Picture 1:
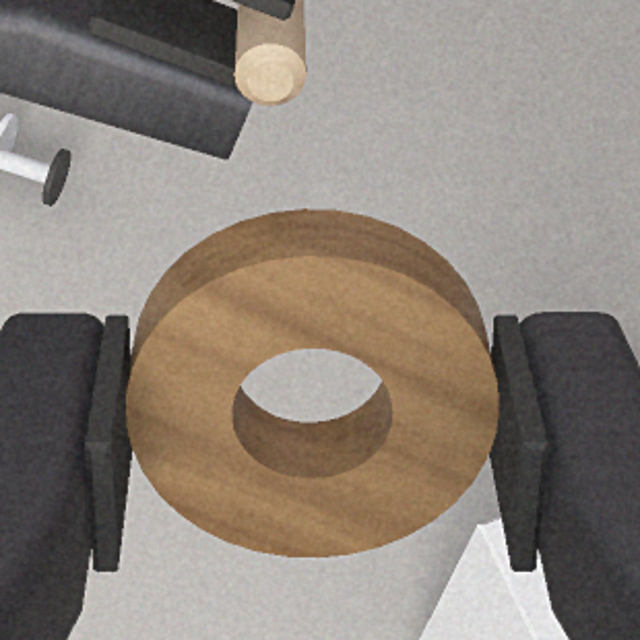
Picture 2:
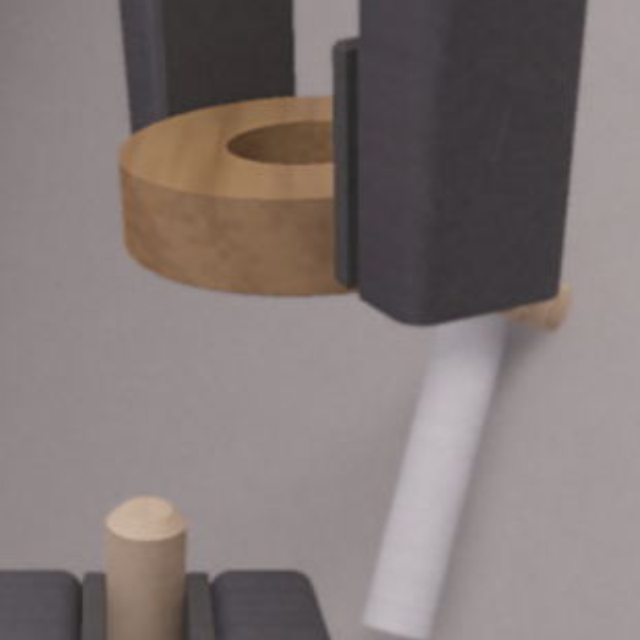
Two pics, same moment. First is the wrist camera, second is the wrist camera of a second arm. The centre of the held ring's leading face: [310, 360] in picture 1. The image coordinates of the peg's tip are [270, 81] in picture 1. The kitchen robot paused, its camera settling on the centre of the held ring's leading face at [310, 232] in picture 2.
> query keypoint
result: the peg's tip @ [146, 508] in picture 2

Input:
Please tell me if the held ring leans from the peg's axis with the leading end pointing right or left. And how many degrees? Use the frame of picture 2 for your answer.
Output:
right, 4°

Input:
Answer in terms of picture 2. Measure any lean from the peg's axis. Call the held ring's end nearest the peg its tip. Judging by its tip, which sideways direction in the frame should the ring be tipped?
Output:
Left

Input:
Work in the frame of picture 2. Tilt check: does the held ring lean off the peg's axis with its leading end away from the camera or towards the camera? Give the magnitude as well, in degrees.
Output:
away, 2°

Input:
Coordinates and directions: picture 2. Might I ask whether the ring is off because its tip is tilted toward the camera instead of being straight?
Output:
No

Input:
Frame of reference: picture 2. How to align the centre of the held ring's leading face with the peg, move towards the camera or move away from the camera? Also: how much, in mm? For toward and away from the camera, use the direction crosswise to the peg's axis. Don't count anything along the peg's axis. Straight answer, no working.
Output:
towards, 10 mm
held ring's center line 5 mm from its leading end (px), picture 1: [311, 395]
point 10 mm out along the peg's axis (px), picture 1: [269, 139]
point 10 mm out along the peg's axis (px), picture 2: [148, 397]
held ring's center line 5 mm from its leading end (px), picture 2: [309, 173]
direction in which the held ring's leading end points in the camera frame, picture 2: [0.07, 0.90, 0.43]
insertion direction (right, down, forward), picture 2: [0.00, 0.91, 0.41]
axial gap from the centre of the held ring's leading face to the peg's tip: 21 mm
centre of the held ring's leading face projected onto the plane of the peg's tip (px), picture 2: [297, 463]
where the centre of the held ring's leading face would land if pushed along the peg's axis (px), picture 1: [306, 220]
